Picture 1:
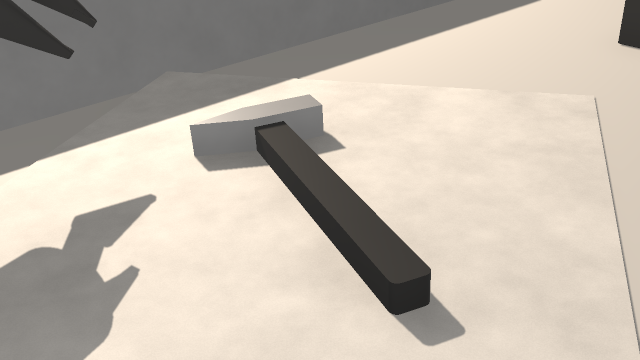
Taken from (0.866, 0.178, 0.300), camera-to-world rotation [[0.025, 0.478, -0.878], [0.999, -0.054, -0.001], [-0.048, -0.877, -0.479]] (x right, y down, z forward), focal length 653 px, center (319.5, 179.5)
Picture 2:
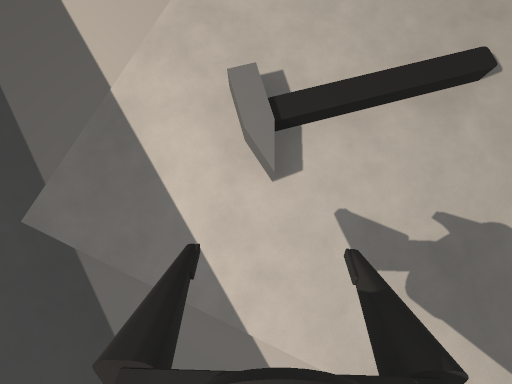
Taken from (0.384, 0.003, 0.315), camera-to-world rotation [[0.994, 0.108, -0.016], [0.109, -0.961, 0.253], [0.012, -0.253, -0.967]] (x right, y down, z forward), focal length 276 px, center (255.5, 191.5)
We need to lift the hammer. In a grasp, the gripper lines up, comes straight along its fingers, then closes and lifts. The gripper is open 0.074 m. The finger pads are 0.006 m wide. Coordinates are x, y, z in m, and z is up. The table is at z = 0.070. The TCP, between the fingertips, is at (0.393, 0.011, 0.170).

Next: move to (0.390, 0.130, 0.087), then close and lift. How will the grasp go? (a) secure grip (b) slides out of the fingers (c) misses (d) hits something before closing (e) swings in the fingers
a

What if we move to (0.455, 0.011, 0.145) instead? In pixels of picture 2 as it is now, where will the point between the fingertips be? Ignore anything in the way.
(372, 263)

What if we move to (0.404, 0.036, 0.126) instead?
(286, 217)

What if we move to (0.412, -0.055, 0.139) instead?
(291, 375)

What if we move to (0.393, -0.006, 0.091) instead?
(263, 276)

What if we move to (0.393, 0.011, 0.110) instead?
(266, 253)

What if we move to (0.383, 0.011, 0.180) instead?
(252, 246)

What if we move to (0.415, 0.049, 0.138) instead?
(307, 196)

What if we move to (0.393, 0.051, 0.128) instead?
(273, 194)
